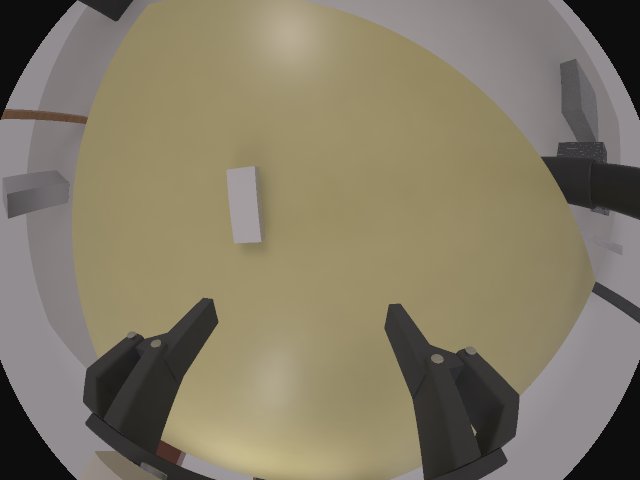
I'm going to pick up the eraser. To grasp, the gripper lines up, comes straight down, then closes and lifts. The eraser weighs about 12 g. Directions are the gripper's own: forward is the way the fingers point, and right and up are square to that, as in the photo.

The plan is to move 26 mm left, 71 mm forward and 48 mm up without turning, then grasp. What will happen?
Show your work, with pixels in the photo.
Open fingertips: (219, 204) and (331, 203)
Their height above the table: 6 mm
Way in: clear.
The fingers overlap it by 7 mm from their tips.
Width at the pads: 21 mm
Once gripped, the pads press on it head-on.
Weight: about 12 g
Center of mass: (245, 204), 1 mm horizontally from the middle of where it's gripped
The pads can hold that.
Answer: It's held firmly, and lifts cleanly.
